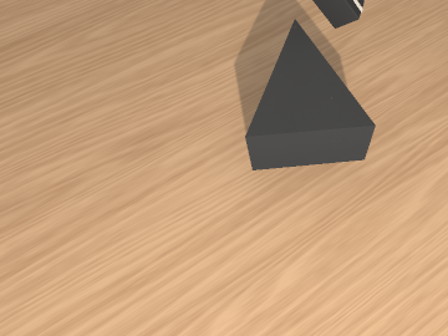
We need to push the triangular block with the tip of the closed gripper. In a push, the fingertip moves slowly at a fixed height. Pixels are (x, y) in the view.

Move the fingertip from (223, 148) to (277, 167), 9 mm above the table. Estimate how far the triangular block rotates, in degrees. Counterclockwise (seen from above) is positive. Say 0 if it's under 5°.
25
